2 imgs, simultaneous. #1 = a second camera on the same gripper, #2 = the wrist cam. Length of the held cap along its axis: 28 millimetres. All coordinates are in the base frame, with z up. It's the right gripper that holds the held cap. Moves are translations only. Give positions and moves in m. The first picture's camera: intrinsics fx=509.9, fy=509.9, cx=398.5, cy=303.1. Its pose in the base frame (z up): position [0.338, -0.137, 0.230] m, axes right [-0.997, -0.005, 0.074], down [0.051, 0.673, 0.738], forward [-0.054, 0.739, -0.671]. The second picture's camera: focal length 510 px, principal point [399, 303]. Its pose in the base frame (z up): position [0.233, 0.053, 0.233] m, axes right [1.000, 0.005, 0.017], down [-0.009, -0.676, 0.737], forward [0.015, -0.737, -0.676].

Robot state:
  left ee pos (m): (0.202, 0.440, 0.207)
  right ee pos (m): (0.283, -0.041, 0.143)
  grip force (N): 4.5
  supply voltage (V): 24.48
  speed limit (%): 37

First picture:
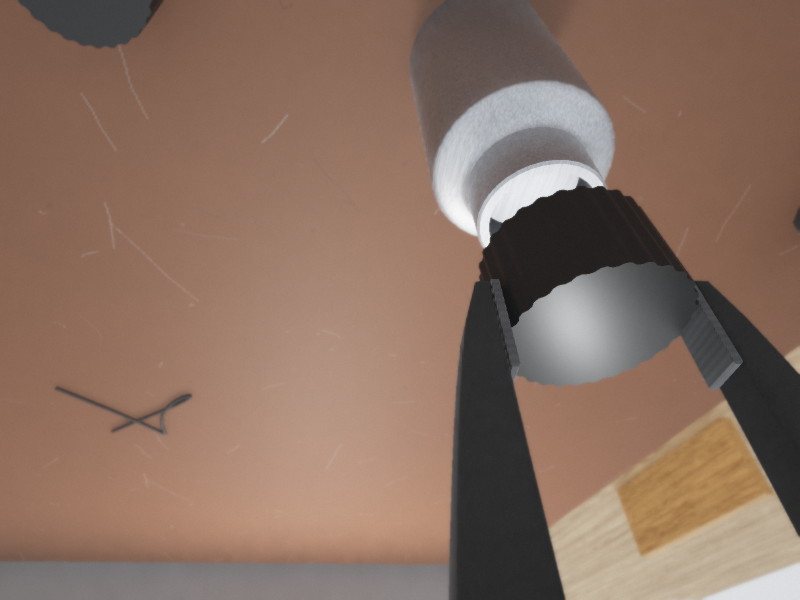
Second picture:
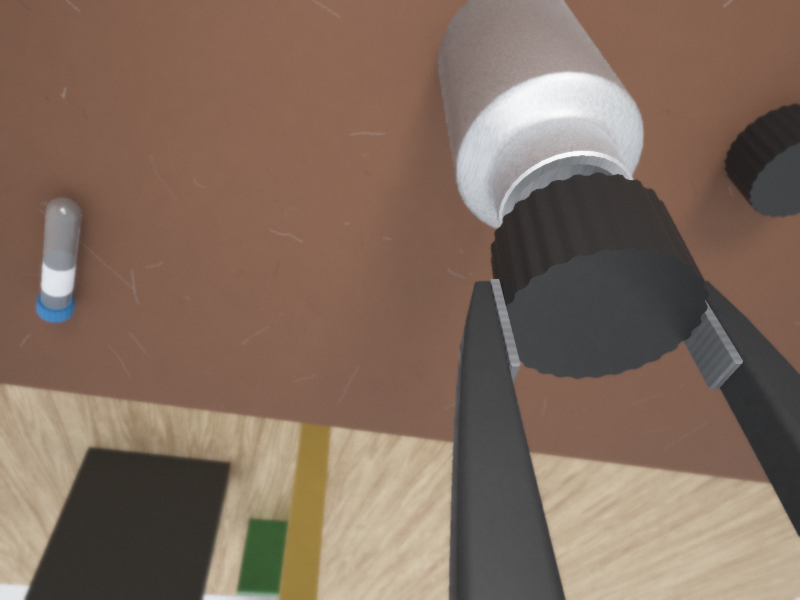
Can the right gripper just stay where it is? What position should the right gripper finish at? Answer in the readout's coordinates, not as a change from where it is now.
(0.283, -0.041, 0.143)
